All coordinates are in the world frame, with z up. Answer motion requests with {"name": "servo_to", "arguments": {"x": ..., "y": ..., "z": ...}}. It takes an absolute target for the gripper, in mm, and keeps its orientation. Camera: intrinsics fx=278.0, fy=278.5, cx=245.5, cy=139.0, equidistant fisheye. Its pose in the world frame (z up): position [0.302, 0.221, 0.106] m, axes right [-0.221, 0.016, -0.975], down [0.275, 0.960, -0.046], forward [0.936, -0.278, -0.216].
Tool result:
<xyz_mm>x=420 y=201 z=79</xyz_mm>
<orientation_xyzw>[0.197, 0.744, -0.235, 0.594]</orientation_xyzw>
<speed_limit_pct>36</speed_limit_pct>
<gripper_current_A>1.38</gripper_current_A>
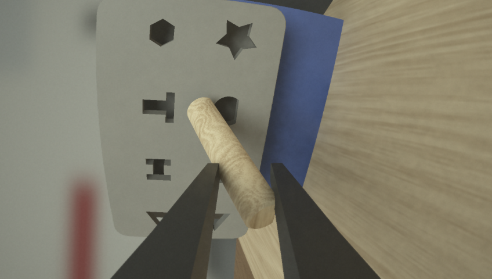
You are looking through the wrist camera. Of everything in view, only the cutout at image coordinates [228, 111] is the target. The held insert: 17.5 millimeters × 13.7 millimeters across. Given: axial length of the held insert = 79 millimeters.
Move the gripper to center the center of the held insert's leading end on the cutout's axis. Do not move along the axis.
{"name": "servo_to", "arguments": {"x": 422, "y": 203, "z": 62}}
